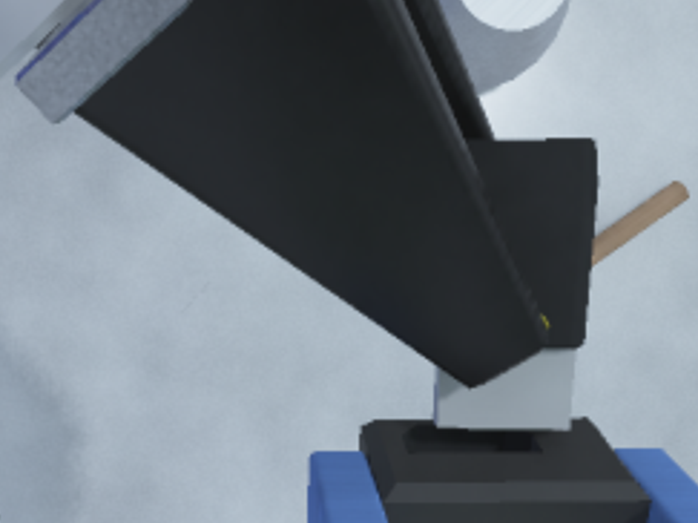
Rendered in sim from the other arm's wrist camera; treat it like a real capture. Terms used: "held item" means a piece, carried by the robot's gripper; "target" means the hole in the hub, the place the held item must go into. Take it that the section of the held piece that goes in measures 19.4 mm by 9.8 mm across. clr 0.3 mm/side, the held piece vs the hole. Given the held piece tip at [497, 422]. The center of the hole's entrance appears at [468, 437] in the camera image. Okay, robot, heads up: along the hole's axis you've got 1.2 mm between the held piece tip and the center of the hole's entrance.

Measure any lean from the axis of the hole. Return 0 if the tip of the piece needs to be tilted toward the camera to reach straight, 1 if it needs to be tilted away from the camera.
1
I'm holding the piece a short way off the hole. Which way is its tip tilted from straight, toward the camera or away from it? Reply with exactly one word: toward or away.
toward
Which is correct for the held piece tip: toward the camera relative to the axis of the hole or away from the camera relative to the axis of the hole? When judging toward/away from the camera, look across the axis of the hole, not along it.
away
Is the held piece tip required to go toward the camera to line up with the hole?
yes
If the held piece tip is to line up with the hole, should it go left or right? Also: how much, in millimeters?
left, 4.0 mm
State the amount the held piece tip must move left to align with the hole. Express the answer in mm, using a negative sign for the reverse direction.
4.0
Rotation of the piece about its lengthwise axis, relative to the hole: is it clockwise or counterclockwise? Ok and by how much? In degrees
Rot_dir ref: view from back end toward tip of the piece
clockwise, 4°
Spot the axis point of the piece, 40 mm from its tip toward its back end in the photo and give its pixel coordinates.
[515, 151]
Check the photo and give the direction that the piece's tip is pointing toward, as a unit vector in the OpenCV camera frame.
[0.00, 0.97, 0.26]
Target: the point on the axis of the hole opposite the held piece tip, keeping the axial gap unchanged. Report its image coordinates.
[469, 430]
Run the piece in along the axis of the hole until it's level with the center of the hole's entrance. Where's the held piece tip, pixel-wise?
[496, 429]
